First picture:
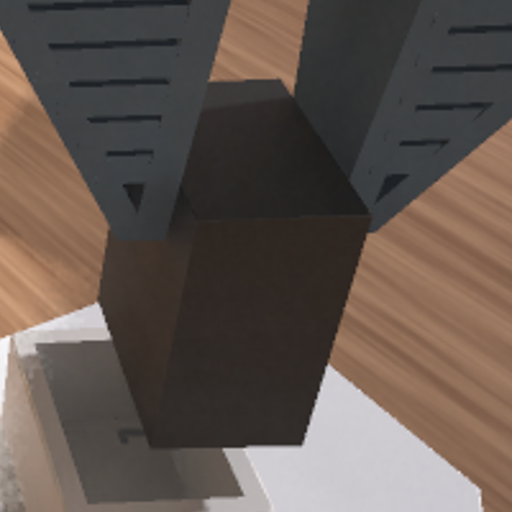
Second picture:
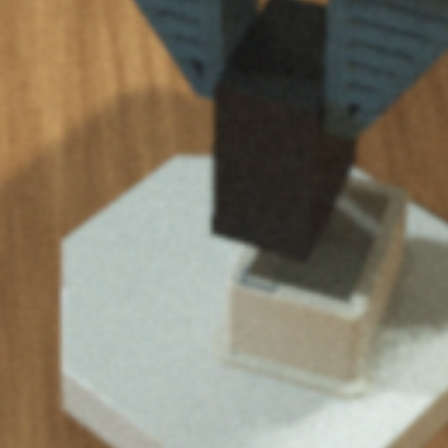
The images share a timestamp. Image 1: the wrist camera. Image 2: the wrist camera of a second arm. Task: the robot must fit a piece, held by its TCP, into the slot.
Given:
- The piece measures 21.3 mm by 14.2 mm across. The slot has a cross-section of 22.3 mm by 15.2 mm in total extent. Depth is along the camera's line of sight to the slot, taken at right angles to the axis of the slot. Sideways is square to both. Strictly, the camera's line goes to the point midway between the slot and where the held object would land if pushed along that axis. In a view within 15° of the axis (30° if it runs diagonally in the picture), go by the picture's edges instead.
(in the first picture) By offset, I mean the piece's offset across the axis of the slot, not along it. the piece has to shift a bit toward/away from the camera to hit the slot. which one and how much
toward, 2.9 mm

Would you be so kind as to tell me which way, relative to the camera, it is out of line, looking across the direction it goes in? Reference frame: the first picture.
Away from the camera
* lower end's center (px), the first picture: (192,367)
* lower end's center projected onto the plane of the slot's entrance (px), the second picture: (282,227)
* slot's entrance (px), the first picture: (131,414)

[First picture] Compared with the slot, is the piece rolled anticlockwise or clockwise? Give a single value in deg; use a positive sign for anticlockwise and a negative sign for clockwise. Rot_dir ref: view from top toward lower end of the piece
-2
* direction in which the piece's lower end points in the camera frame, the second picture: [-0.03, 0.77, 0.64]
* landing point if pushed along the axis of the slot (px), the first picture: (183,407)
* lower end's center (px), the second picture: (284,198)
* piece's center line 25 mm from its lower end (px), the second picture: (292,66)
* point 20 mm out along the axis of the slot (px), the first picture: (159,269)
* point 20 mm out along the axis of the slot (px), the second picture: (329,133)

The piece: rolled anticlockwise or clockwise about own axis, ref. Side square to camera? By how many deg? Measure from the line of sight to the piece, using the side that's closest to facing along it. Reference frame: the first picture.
anticlockwise, 24°
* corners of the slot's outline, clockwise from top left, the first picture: (34,343), (170,336), (245,496), (87,504)
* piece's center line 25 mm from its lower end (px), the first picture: (235,172)
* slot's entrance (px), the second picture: (320,234)
